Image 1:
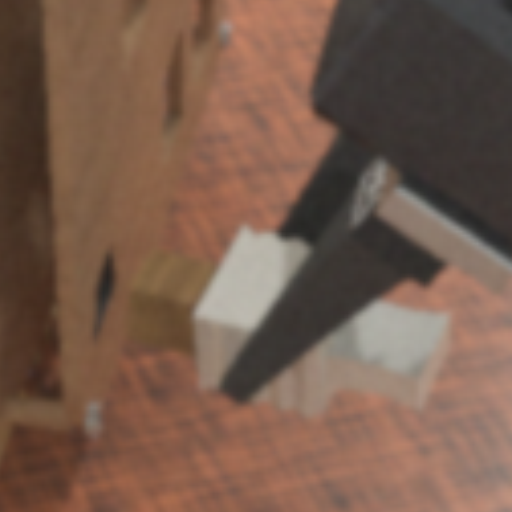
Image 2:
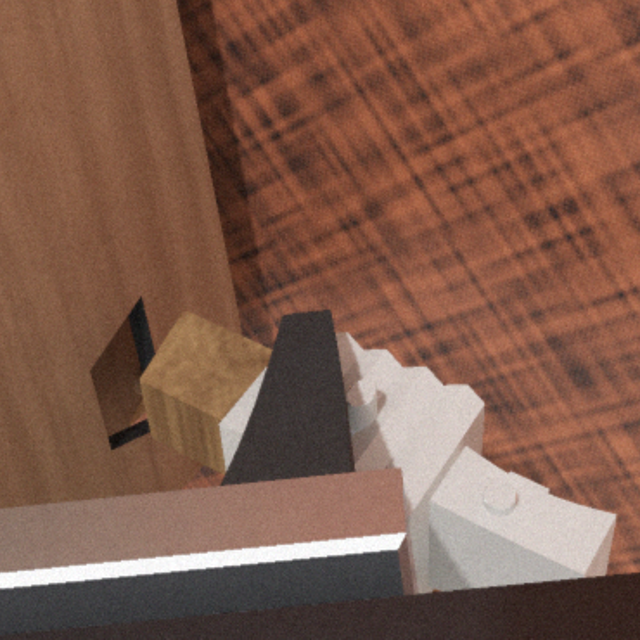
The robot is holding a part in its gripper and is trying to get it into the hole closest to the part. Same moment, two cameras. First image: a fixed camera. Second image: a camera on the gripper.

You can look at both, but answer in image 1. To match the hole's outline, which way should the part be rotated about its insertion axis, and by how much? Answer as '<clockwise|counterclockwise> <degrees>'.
clockwise 9

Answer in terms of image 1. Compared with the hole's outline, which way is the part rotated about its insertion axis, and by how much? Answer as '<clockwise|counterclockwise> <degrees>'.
counterclockwise 9

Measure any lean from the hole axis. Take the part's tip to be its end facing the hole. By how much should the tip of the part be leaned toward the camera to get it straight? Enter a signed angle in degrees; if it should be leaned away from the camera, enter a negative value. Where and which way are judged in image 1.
10°
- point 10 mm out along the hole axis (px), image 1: [159, 296]
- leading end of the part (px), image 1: [142, 287]
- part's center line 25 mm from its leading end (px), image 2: [342, 467]

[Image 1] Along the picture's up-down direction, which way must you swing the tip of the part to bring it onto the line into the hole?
Downward

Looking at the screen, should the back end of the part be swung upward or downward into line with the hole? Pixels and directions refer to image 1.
upward
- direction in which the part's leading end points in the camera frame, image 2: [-0.85, -0.34, 0.41]
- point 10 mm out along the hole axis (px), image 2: [192, 404]
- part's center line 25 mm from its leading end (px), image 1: [272, 320]
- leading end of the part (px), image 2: [167, 382]
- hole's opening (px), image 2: [129, 385]
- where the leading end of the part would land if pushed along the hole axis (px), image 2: [126, 370]
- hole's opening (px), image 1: [104, 289]

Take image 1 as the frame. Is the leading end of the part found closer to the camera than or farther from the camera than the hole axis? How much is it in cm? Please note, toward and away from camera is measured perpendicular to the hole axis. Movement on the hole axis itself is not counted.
0.19 cm farther
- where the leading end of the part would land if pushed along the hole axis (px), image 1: [107, 282]

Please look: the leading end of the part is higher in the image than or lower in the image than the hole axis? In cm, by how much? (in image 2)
0.16 cm higher

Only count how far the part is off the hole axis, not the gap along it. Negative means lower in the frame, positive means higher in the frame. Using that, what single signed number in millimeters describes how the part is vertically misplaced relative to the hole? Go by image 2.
+1.6 mm
